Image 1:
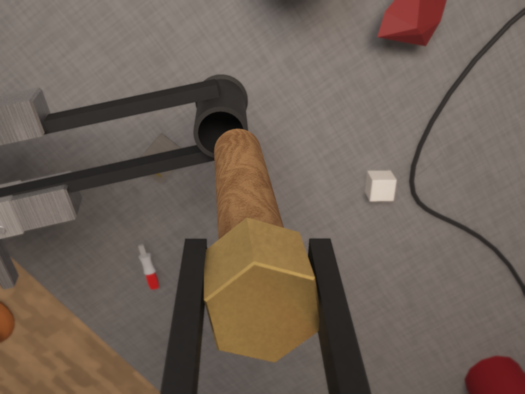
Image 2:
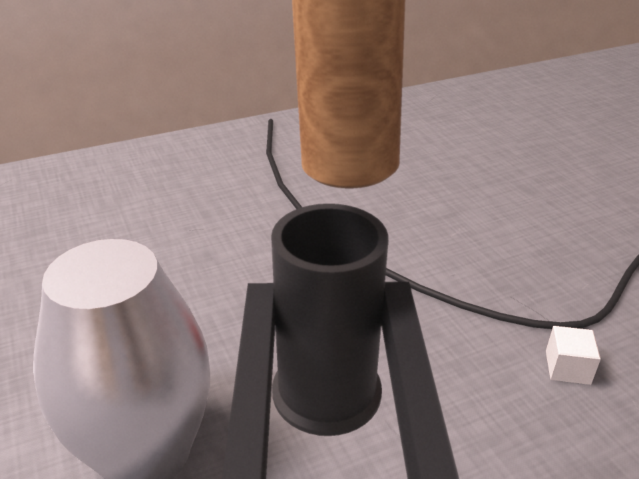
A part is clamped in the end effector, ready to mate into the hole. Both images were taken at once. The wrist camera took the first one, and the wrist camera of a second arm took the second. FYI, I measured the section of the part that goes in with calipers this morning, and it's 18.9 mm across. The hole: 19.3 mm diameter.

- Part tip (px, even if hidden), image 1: (237, 150)
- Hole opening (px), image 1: (220, 133)
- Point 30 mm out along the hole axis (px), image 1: (220, 162)
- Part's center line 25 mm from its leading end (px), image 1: (241, 173)
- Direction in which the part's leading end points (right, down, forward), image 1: [-0.10, -0.42, 0.90]
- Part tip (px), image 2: (350, 167)
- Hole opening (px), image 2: (329, 235)
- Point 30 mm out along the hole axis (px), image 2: (332, 93)
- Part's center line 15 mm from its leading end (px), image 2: (349, 94)
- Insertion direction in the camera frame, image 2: [-0.01, 0.81, 0.59]
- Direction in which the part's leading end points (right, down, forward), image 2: [0.04, 0.83, 0.55]
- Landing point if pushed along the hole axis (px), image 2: (348, 218)
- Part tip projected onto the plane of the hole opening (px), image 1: (236, 139)
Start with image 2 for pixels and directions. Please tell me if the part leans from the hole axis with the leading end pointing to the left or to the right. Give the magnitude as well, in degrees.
2.6 degrees right
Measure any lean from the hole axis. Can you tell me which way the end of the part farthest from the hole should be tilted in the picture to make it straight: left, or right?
Right
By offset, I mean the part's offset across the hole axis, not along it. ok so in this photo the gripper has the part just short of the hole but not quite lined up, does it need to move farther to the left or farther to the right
farther to the left
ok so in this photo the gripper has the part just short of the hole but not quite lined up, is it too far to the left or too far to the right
too far to the right
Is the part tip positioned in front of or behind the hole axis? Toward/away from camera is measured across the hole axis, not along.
Behind
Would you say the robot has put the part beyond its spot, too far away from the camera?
Yes
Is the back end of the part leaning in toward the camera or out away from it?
away
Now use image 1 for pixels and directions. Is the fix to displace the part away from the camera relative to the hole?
No
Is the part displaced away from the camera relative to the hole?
Yes
